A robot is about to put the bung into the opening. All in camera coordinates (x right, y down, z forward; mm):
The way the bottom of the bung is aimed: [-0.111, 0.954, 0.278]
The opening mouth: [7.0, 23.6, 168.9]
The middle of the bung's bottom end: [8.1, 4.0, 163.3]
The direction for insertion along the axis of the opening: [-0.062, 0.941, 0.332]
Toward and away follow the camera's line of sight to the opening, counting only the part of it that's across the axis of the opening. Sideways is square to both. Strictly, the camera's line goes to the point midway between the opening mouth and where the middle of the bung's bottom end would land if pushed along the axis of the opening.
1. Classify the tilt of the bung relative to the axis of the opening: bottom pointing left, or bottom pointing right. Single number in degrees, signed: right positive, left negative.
-3
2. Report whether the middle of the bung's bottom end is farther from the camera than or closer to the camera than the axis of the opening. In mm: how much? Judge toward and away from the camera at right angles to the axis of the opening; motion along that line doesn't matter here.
1.2 mm farther
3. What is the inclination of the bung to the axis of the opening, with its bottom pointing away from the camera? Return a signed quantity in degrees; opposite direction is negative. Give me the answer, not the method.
-3
